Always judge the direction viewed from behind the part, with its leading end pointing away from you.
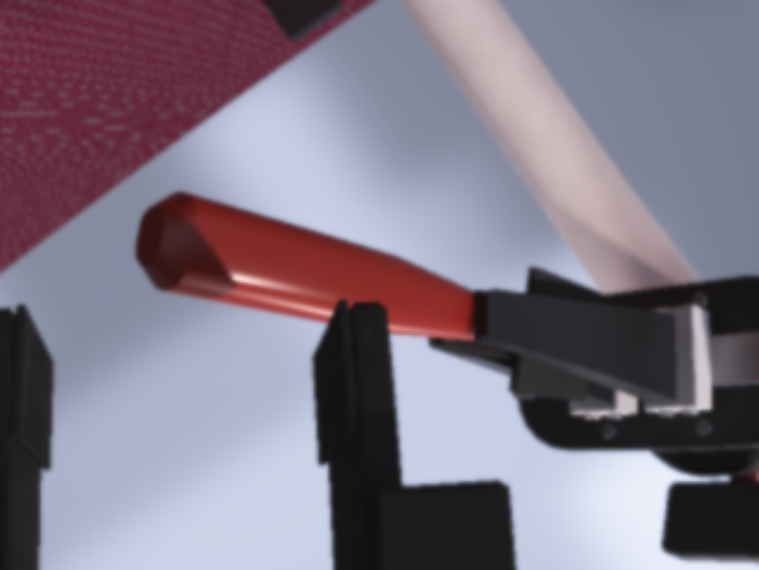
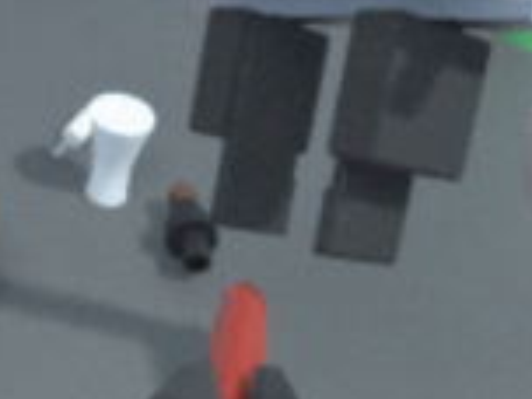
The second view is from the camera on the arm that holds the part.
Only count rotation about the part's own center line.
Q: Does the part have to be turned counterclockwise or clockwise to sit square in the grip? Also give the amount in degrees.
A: clockwise, 12.1°
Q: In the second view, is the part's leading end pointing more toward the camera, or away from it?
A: away
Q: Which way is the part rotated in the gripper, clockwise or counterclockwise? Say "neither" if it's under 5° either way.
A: counterclockwise
